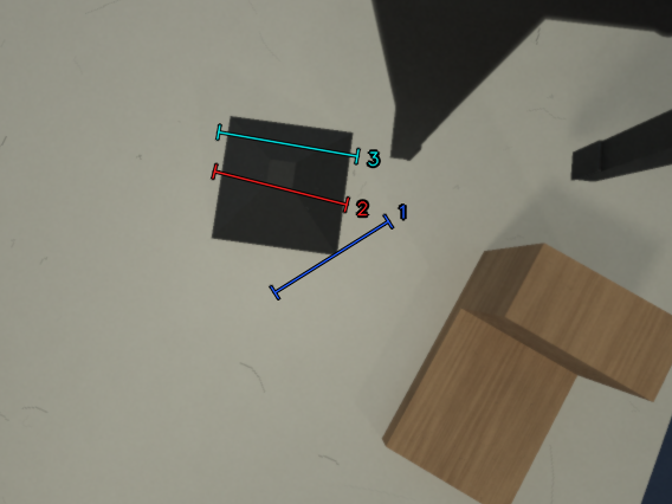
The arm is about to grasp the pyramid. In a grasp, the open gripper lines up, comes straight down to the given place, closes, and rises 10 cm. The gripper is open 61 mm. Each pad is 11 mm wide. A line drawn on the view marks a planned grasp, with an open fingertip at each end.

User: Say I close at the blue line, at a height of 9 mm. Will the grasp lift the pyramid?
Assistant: No
